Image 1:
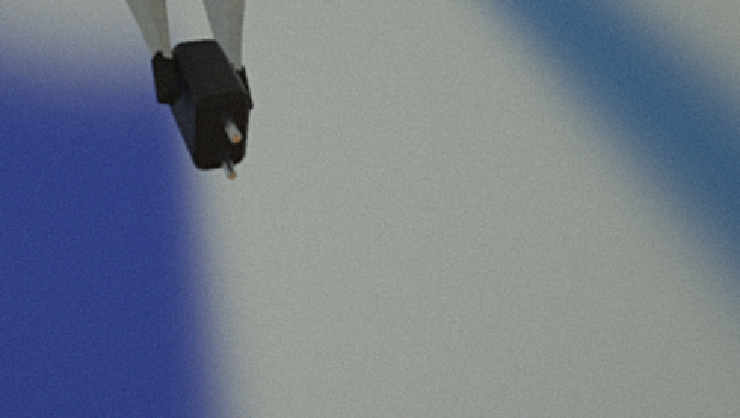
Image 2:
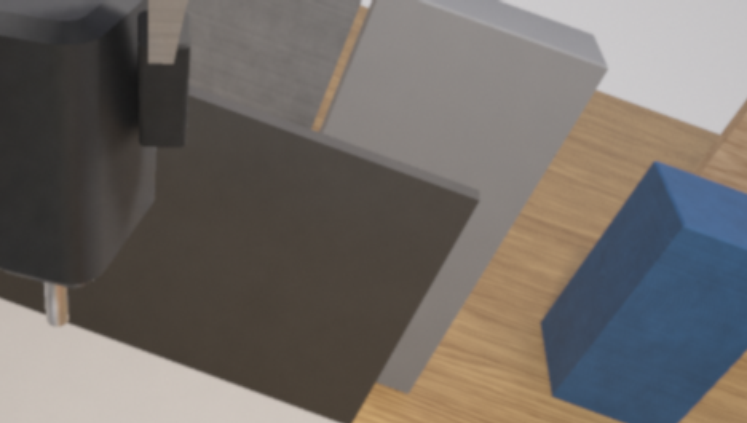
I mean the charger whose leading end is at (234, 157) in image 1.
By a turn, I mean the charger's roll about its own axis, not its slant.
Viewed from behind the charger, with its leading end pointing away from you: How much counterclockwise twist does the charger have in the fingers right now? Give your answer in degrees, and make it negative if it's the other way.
-19
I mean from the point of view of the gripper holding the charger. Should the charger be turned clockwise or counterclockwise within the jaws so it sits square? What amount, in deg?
counterclockwise, 19°
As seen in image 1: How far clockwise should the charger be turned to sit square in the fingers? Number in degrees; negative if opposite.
19
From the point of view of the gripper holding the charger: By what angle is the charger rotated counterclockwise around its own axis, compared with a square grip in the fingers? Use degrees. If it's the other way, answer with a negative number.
-19
